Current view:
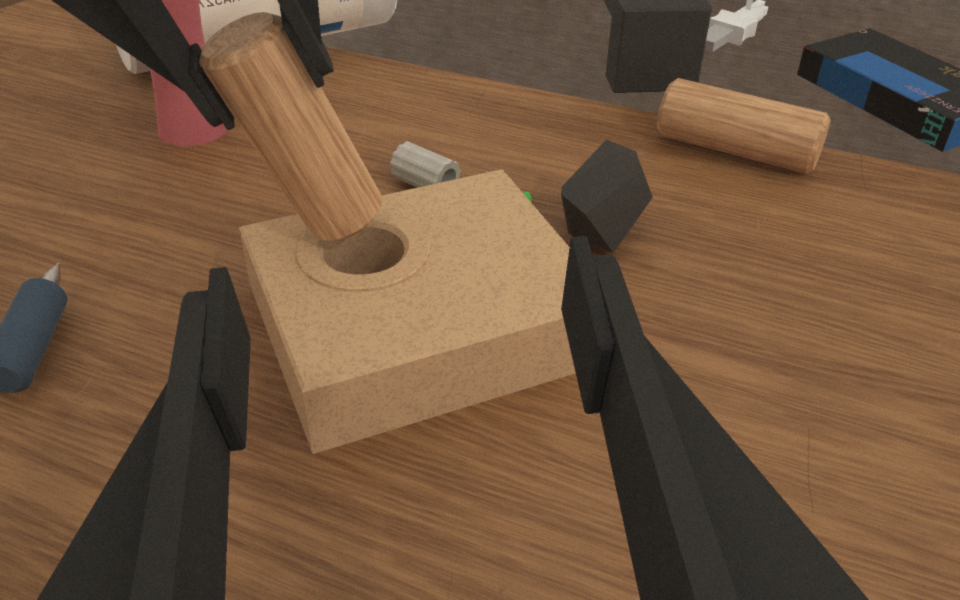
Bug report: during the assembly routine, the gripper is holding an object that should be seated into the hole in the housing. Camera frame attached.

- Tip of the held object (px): (347, 217)
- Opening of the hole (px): (363, 246)
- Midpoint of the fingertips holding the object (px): (274, 94)
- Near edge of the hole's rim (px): (366, 271)
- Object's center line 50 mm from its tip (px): (265, 81)
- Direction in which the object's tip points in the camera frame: [0.35, 0.67, 0.66]
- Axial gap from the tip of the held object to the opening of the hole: 6.2 mm
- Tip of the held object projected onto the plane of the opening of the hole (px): (349, 233)

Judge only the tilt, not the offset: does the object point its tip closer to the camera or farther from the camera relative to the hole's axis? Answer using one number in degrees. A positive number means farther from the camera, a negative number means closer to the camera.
1

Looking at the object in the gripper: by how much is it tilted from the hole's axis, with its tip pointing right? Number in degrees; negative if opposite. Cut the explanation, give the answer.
21

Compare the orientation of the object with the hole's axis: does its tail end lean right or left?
Left

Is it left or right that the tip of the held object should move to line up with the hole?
Right

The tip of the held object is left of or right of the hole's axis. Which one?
Left

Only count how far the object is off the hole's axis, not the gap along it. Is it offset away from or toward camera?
Away
